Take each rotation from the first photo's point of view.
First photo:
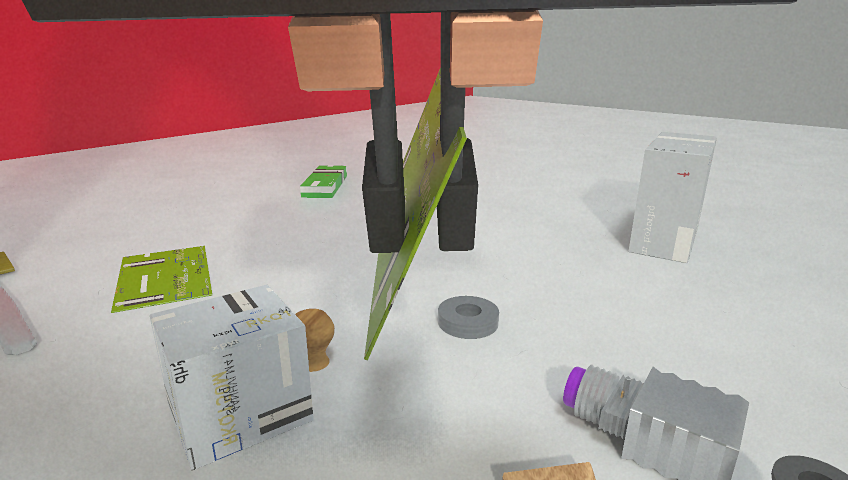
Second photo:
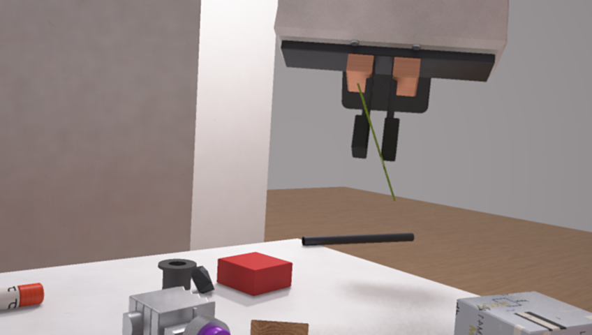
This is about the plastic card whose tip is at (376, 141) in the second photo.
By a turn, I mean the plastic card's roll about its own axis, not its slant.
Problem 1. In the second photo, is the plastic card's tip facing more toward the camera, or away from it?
toward
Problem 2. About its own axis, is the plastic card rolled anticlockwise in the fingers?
no
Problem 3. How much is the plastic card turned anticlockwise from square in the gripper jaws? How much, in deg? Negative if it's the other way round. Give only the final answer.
-23
